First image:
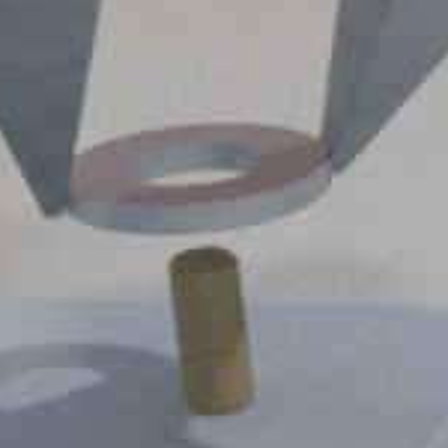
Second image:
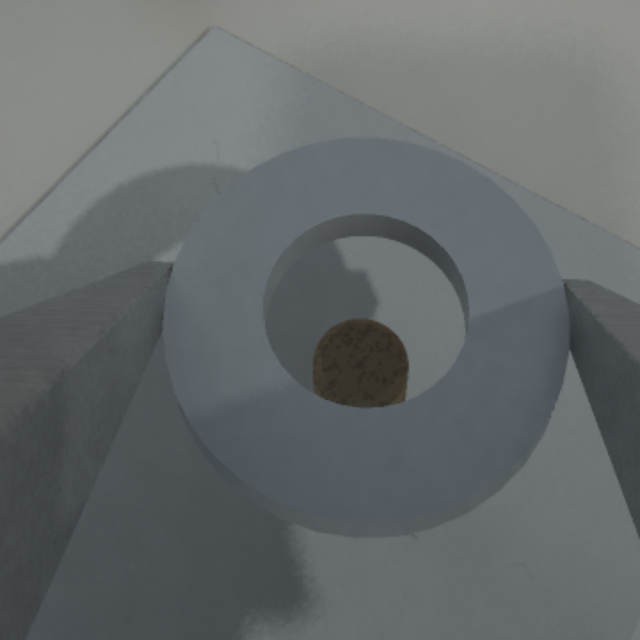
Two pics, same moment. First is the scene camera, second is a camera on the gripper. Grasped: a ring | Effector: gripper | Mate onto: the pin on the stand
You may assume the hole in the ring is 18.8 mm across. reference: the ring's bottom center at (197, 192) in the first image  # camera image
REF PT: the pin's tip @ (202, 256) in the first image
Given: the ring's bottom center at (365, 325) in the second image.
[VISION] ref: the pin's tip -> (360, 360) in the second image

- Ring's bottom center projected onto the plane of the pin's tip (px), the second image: (363, 369)
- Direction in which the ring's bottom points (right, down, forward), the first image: [0.04, 0.89, 0.46]
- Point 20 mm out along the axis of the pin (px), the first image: (185, 118)
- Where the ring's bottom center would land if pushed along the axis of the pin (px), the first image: (206, 257)
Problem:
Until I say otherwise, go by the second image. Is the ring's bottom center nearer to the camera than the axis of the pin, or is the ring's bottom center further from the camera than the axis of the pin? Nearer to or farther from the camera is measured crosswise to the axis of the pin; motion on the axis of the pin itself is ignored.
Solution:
Nearer
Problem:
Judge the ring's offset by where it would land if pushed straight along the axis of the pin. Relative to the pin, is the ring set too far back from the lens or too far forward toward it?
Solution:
Too far forward toward the lens, 0.9 mm.
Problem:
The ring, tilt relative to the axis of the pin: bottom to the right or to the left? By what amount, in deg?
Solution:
0 degrees
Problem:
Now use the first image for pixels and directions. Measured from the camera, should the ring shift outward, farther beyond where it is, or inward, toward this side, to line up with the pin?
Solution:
Outward
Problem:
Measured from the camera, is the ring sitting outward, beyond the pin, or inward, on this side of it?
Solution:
Inward
